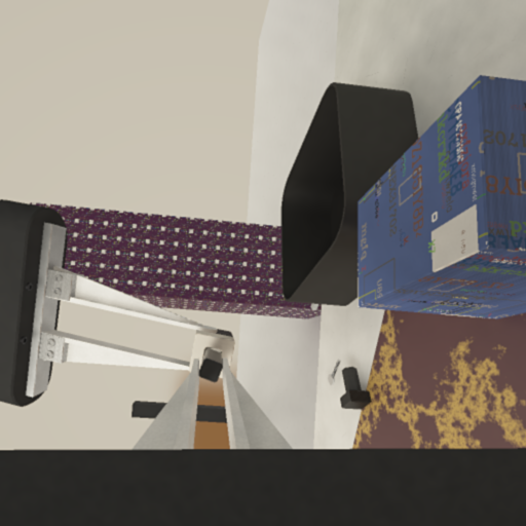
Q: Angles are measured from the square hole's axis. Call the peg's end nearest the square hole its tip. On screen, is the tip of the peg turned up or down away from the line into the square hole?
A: down

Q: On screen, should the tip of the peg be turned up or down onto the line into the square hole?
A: up

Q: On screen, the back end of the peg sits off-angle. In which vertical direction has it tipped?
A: Up

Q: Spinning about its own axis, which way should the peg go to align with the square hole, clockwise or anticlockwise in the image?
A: It should go anticlockwise.

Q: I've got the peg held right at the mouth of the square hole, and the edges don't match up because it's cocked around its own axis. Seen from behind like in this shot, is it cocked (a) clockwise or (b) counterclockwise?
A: a

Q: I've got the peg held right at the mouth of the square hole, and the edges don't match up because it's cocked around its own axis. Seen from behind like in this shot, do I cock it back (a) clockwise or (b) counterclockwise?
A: b

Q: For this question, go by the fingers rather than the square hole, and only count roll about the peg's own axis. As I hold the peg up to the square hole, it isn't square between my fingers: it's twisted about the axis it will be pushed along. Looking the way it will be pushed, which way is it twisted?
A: Clockwise

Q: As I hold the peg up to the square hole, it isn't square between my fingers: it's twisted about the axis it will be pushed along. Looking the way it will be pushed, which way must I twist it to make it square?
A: Counterclockwise
